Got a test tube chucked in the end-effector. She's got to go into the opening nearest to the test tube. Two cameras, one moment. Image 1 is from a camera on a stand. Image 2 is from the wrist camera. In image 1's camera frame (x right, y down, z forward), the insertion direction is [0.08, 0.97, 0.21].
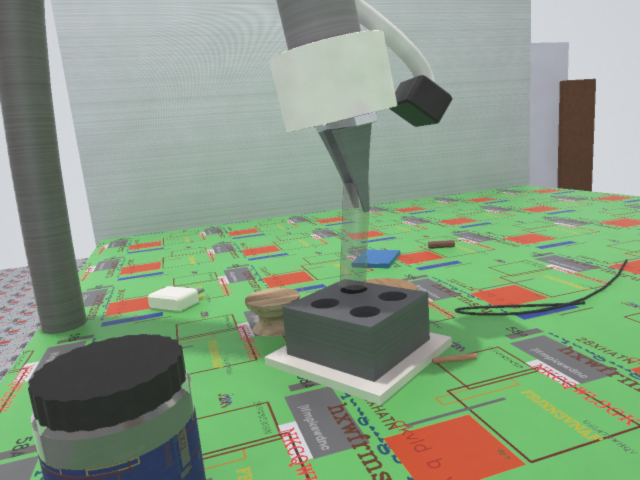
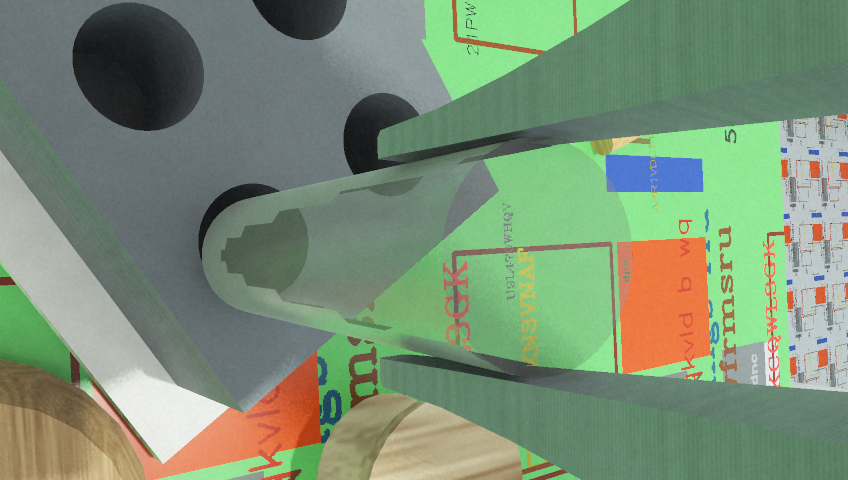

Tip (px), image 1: (352,287)
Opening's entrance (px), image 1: (353,289)
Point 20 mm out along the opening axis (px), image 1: (352,265)
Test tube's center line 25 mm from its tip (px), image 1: (353,256)
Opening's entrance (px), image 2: (255,241)
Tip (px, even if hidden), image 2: (258,255)
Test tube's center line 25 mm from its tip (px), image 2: (308,255)
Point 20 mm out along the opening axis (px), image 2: (306,238)
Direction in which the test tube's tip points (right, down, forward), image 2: [-0.49, 0.01, 0.87]
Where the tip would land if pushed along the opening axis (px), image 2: (255,255)
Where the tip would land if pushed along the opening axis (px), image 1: (352,288)
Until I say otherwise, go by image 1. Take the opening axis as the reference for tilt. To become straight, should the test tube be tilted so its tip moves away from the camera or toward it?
It should be tilted so its tip moves away from the camera.
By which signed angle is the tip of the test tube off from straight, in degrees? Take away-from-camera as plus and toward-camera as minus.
-3°
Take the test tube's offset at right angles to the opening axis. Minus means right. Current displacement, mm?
0.7 mm
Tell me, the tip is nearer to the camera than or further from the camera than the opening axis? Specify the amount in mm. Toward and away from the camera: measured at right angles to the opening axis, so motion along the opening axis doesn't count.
2.4 mm further
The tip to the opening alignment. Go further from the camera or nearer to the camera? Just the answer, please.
Nearer
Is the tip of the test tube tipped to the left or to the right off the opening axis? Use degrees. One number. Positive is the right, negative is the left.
-6
